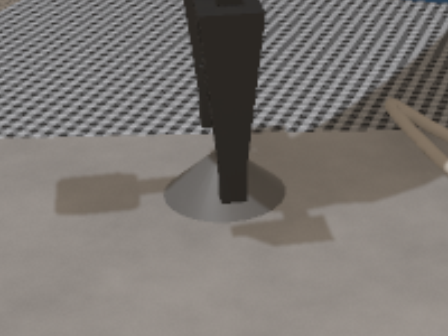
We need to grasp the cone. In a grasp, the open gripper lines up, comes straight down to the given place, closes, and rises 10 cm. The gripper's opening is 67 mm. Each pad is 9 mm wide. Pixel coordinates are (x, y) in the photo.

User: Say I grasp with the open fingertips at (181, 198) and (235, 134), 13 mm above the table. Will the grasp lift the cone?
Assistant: No.
